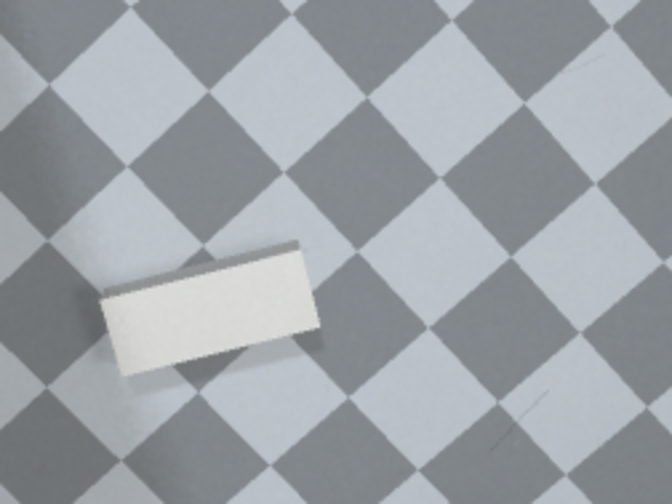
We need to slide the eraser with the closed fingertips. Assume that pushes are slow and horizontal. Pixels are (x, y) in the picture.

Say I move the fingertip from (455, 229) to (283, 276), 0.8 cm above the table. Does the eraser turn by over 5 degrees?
No
